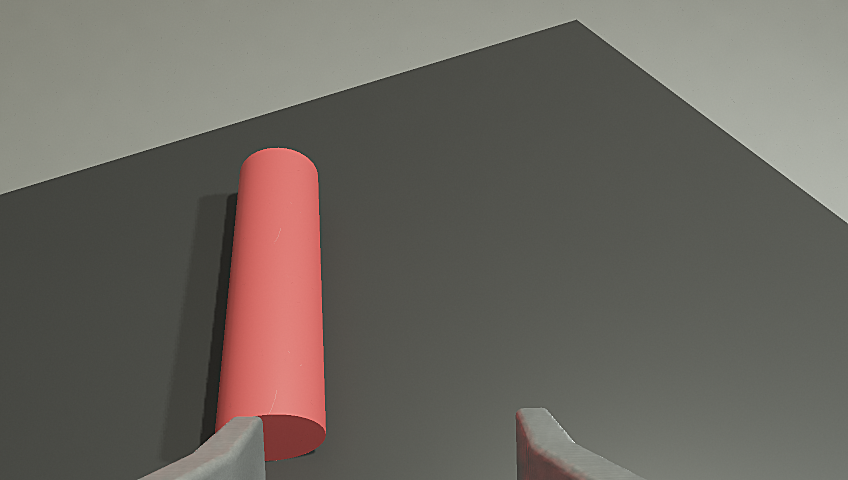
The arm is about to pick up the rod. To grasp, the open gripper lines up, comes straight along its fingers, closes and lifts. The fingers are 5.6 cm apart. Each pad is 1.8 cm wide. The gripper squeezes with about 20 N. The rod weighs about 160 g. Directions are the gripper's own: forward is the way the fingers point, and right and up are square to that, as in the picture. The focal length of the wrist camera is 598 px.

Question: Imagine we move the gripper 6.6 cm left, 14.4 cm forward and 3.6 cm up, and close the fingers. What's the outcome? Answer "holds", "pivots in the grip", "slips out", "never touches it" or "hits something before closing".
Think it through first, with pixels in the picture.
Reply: Open fingertips: (203, 250) and (324, 246)
Their height above the table: 2.8 cm
Way in: clear.
The fingers overlap it by 2.7 cm from their tips.
Width at the pads: 4.0 cm
Once gripped, the pads press on it about 15° from head-on.
Weight: about 160 g
Center of mass: (276, 285)
The pads can hold that.
Answer: holds
